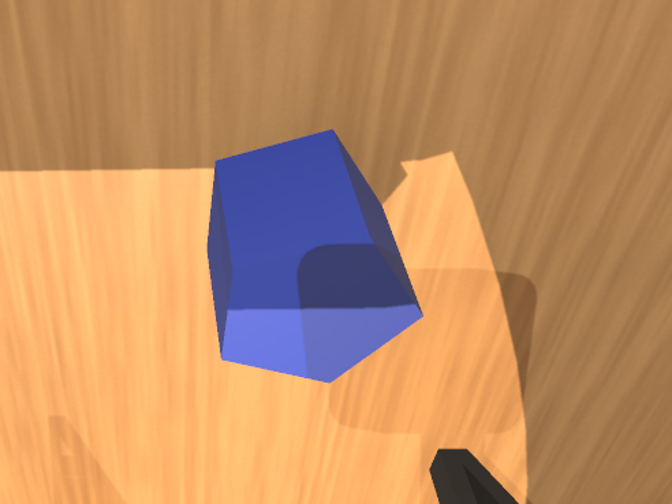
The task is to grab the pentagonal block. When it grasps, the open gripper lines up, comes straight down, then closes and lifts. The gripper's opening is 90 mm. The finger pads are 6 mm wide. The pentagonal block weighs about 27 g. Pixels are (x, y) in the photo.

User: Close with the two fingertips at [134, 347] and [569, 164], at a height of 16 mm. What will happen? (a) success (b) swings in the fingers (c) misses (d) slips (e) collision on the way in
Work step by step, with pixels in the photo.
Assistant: Way in: clear.
The fingers overlap it by 17 mm from their tips.
Width at the pads: 33 mm
Once gripped, the pads press on it about 20° from head-on.
Weight: about 27 g
Center of mass: [300, 257], 6 mm horizontally from the middle of where it's gripped
The pads can hold that.
Answer: a
